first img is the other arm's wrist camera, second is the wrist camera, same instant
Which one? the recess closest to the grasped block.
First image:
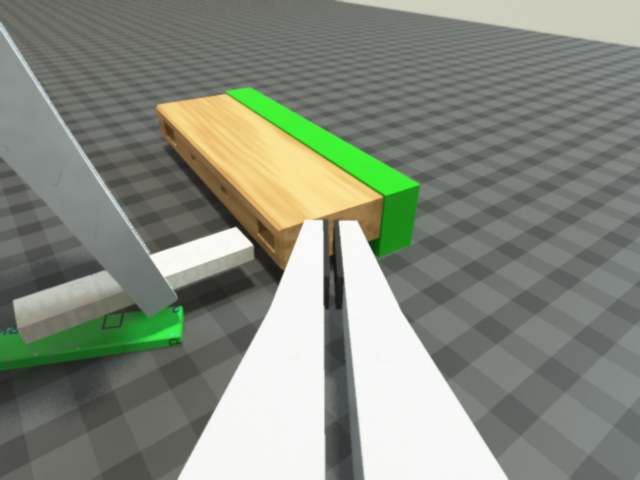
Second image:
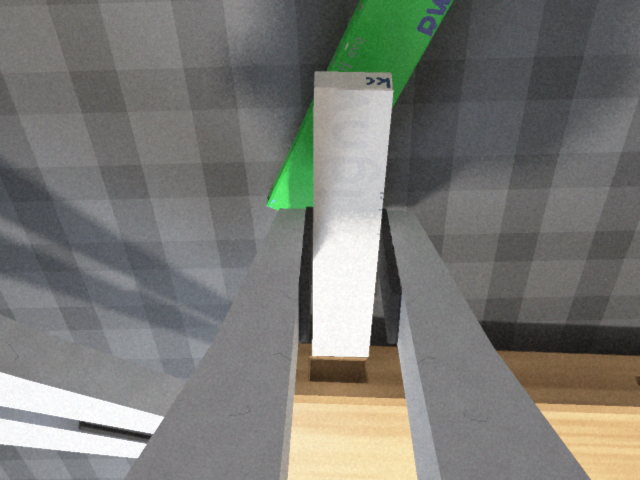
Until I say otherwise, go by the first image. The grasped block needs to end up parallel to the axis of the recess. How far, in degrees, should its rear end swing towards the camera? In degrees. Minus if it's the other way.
-2
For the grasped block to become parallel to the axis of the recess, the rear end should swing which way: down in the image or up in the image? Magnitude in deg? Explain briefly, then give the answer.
Tip at [245, 242]
50 mm back along its center line: [126, 284]
If it were straight, that would be at [125, 281]
The difference has a component of 3.6 px down in the image
At about 2.63 px/mm, that's 3.6 / 2.63 = 1.4 mm
Its rear end leans asin(1.4 / 50) = 2° that way, so its tip points up in the image
Answer: Up, 2°
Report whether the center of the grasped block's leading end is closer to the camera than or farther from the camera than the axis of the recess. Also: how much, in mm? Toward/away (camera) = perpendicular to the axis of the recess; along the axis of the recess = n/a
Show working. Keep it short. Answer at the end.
The first image: tip at [245, 242], recess at [264, 234]
The second image: tip at [340, 346], recess at [338, 369]
Let g be the gap along the axis, d the offset away from the first image's camera, and s the offset downward in the first image
s ≈ 0.8 mm
In the first image it looks 9.1 mm out along the axis: 0.94 g + 0.34 d = 9.1
In the second image it looks -0.1 mm across the axis (right is positive): 0.74 d - 0.68 s = -0.1
Solving: g = 9.5 mm, d = 0.6 mm
Answer: Farther, 0.6 mm
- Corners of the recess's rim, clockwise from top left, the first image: [256, 218], [273, 236], [274, 251], [257, 233]
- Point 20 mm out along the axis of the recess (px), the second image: [343, 326]
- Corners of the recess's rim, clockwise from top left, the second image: [310, 357], [365, 359], [366, 381], [310, 379]
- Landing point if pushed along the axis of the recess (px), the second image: [338, 366]
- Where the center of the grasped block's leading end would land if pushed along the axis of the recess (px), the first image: [265, 236]
